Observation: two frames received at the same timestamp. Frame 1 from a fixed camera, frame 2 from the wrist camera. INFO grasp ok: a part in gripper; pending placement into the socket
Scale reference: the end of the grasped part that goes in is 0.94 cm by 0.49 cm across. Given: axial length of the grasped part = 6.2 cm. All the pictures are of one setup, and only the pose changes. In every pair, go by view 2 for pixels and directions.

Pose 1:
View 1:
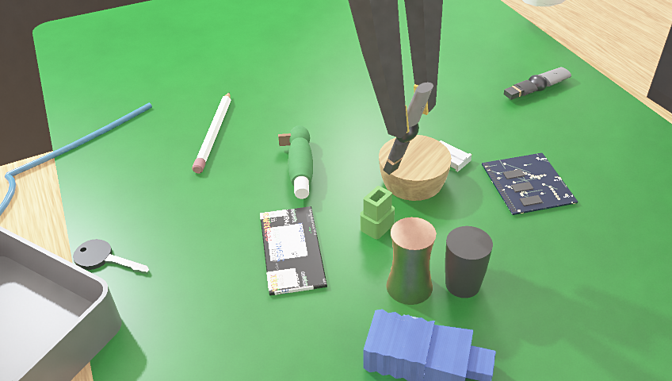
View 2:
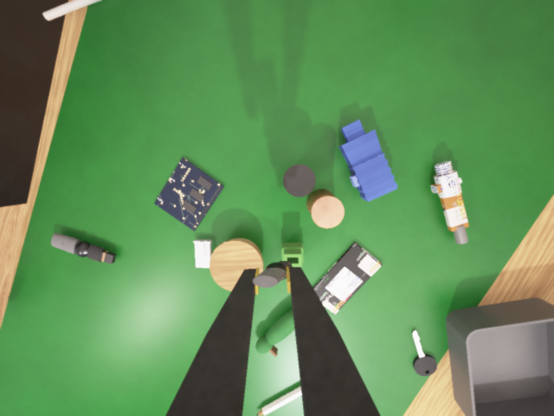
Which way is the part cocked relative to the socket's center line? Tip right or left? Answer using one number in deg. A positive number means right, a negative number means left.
+9
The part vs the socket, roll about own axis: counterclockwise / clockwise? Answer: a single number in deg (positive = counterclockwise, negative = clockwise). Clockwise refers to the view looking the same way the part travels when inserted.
0
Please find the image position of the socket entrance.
[292, 260]

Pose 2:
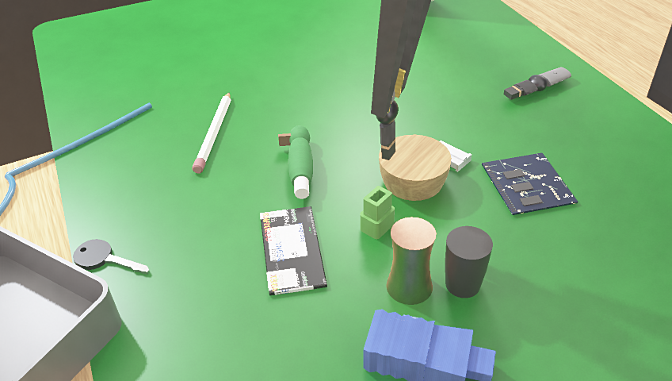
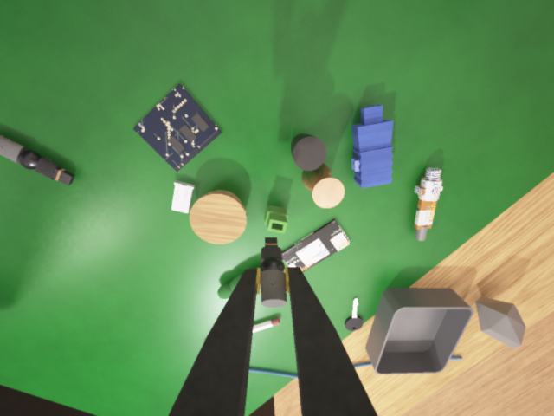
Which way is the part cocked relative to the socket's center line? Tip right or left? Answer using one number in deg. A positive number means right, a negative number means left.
+1
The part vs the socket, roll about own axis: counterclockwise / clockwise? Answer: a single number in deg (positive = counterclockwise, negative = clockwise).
+11
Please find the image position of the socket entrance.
[277, 226]

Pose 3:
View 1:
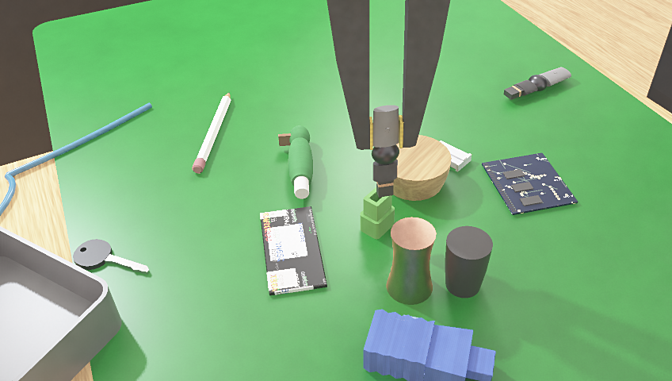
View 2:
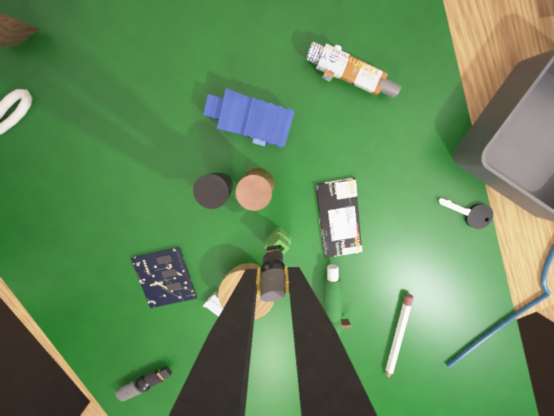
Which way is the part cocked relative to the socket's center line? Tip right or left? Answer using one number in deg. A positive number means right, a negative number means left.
-1
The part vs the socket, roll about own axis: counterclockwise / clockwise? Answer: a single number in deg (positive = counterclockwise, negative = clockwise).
-38
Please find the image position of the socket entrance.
[278, 250]

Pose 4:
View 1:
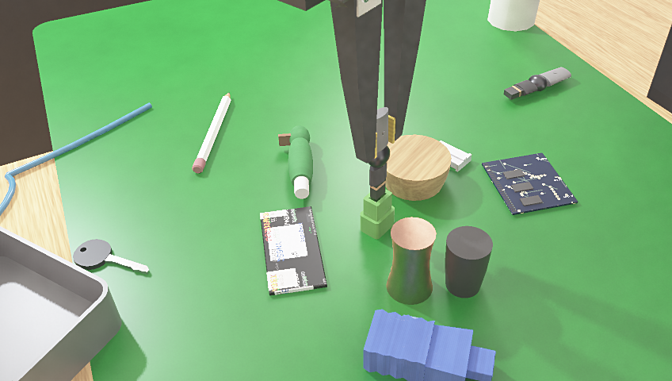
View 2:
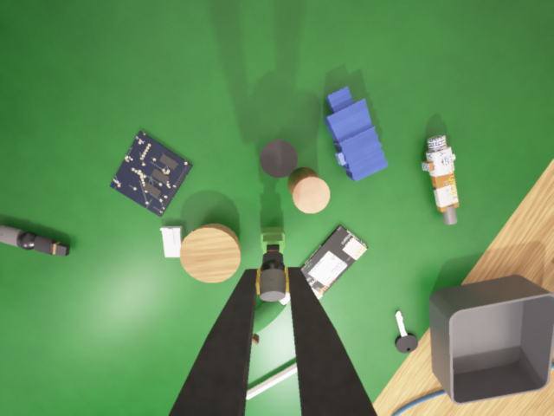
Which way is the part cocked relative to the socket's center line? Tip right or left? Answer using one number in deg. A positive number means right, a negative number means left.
0
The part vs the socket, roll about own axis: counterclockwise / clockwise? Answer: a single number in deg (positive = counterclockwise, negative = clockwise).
0
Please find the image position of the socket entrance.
[272, 248]

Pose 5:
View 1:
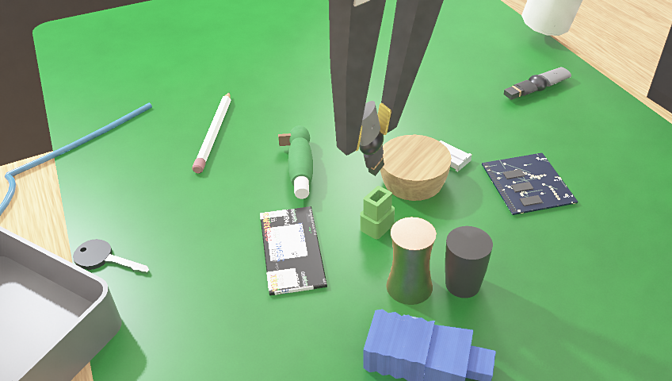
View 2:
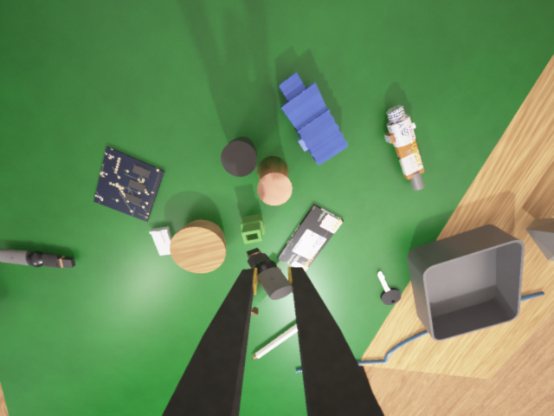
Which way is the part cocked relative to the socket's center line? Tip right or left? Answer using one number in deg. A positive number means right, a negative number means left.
-17
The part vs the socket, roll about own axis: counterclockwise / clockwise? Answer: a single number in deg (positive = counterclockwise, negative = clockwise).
0
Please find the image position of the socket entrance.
[252, 237]
